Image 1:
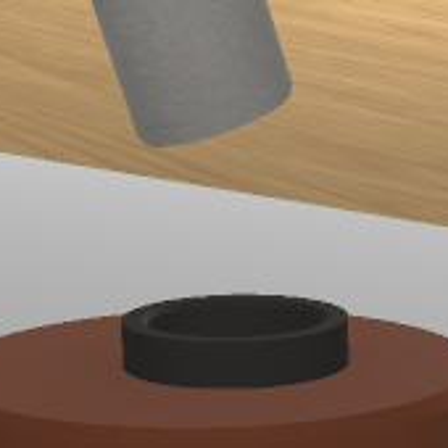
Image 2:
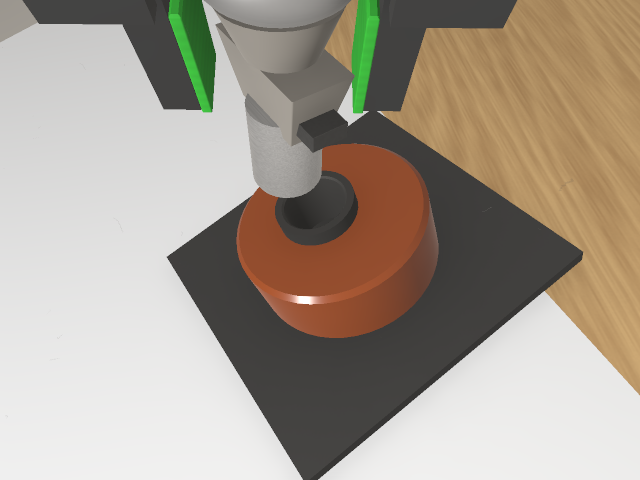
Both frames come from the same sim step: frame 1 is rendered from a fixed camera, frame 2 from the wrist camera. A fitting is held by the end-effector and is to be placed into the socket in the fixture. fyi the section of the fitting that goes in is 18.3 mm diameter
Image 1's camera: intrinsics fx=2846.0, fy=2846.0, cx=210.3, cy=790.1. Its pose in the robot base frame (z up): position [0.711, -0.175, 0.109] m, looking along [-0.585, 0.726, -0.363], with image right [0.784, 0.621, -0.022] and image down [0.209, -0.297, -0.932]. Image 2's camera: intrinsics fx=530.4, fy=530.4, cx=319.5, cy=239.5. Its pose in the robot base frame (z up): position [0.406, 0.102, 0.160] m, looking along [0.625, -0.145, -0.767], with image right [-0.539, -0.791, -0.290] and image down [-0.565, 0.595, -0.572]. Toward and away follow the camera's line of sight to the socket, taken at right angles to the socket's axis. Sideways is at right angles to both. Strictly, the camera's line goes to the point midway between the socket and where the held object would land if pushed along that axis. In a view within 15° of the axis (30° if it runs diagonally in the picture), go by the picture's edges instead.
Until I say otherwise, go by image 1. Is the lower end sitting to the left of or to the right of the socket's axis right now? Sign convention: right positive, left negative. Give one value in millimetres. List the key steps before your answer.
Lower end at (216,116), socket at (234,317)
Gap along the axis ≈ 21.1 mm
Pushed straight in, it lands at (220,304)
Its miss has a component of 13.7 px left
Scale that way ≈ 8.84 px/mm
Offset = 13.7 / 8.84 = 1.5 mm
Answer: -1.5

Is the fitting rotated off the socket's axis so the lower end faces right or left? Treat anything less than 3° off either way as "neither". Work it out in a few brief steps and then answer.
Lower end at (216,116)
10 mm back along its center line: (188,30)
If it were straight, that would be at (215,24)
The difference has a component of 26.5 px left
At about 9.07 px/mm, that's 26.5 / 9.07 = 2.9 mm
Its upper end leans asin(2.9 / 10) = 17° that way, so its lower end points right
Answer: right

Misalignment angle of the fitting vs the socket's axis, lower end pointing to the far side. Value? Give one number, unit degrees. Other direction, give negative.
+6

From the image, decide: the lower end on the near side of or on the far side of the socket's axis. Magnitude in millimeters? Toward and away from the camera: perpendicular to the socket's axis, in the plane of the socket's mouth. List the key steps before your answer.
Image 1: lower end at (216,116), socket at (234,317)
Image 2: lower end at (287,173), socket at (313,201)
Let g be the gap along the axis, d the offset away from image 1's camera, and s the offset to the right in image 1
s ≈ -1.5 mm
In image 1 it looks 22.2 mm out along the axis: 0.98 g + 0.21 d = 22.2
In image 2 it looks 9.8 mm out along the axis: 0.69 g - 0.58 d + 0.43 s = 9.8
Solving: g = 21.1 mm, d = 7.1 mm
Answer: 7.1 mm to the far side
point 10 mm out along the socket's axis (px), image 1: (233,227)
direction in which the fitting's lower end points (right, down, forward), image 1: [0.31, 0.85, 0.43]
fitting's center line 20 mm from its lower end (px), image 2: (284,114)
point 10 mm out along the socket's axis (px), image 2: (303,180)
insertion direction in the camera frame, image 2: [0.29, 0.57, 0.77]
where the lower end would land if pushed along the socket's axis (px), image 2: (311,220)
